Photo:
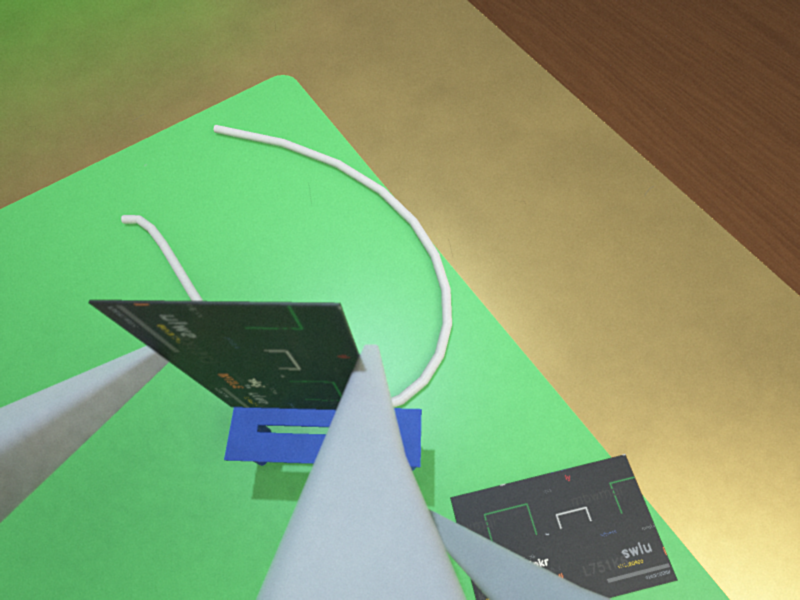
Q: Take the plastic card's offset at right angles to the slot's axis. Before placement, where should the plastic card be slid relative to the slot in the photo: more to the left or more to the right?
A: It should be slid more to the left.
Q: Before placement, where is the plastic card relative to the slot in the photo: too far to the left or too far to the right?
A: It's too far to the right.
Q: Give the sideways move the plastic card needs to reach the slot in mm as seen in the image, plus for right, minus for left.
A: -3.5 mm
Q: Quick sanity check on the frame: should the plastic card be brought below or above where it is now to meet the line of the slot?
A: Above
